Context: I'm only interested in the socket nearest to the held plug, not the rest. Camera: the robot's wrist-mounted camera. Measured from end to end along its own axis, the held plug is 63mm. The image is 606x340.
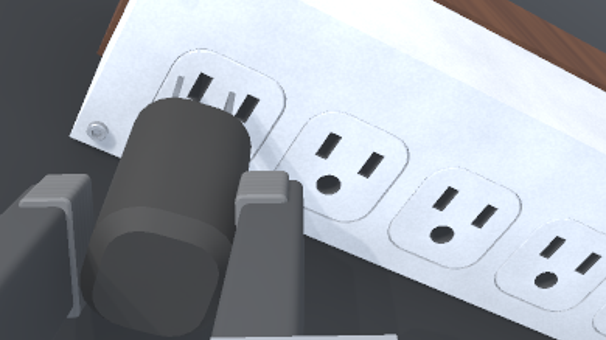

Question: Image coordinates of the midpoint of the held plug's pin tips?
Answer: [197, 111]
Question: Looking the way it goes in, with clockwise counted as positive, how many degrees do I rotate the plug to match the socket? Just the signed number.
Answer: +9.7
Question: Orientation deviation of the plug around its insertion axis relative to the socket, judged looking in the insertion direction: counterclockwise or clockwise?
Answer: counterclockwise
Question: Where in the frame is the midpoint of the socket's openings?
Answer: [214, 113]
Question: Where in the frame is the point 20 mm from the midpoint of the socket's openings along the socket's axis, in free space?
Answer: [206, 162]
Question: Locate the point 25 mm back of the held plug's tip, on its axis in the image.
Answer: [184, 168]
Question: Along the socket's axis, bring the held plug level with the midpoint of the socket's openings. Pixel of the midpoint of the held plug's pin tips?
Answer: [199, 105]
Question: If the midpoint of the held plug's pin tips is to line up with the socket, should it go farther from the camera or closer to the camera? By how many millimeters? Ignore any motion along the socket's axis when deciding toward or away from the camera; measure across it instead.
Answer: 1.7 mm farther
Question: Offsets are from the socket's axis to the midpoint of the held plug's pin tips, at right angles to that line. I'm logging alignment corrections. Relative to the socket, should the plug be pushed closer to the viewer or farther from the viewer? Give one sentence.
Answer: It should be pushed farther from the viewer.
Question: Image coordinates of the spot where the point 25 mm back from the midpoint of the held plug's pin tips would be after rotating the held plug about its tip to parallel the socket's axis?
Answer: [185, 175]
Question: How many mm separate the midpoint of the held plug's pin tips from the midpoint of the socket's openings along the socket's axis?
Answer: 2.9 mm
